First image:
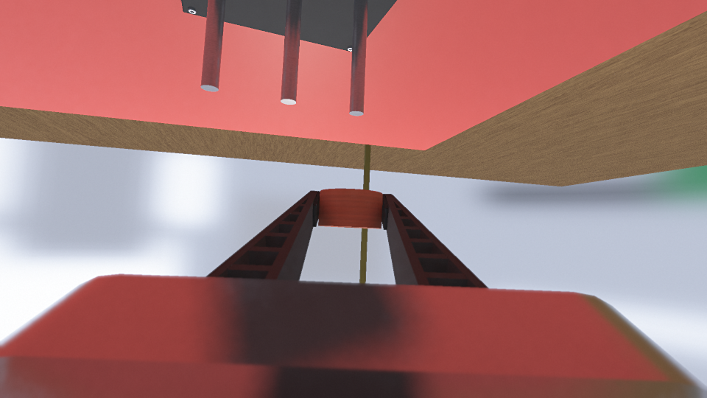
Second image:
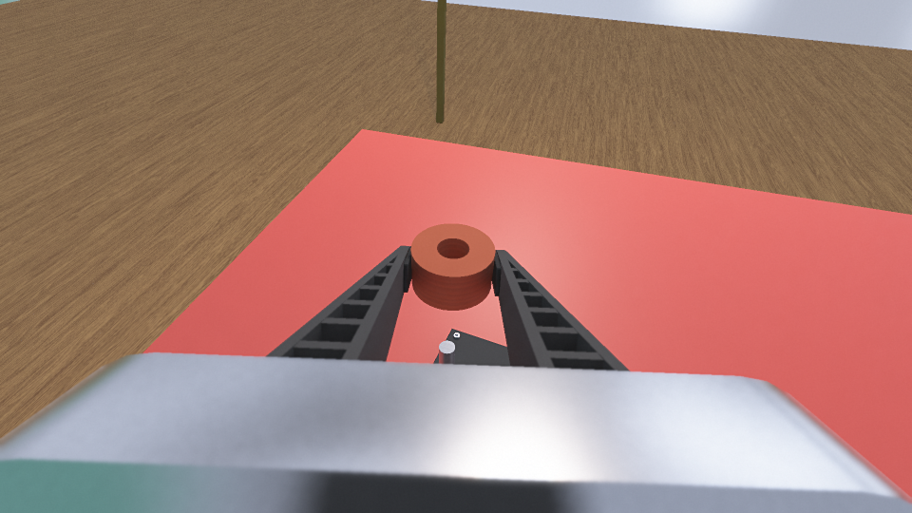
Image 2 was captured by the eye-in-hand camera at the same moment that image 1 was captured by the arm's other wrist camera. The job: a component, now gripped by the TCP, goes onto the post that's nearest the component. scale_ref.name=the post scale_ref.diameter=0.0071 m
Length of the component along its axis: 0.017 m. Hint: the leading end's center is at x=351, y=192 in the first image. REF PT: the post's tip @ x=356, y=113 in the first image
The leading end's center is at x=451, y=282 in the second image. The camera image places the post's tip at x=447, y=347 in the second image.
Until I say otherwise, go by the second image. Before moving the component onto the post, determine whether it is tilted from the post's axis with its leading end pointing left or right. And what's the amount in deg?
0°
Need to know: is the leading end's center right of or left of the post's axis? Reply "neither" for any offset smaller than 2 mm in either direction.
neither
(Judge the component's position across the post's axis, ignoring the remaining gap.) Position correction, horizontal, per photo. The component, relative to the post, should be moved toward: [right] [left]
Left
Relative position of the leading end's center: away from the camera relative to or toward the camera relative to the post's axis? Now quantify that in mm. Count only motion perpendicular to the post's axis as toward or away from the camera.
Toward, 0.1 mm
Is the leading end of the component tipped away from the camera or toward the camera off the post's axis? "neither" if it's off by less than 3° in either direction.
neither
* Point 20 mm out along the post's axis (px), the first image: x=354, y=153
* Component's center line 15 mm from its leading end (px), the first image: x=350, y=223
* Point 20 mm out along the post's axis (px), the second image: x=448, y=315
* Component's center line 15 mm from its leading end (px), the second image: x=453, y=251
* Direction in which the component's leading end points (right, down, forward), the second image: [-0.04, 0.76, 0.64]
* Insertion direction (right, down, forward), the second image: [-0.04, 0.76, 0.65]
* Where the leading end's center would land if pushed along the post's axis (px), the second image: x=449, y=347
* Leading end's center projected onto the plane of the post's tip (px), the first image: x=354, y=113
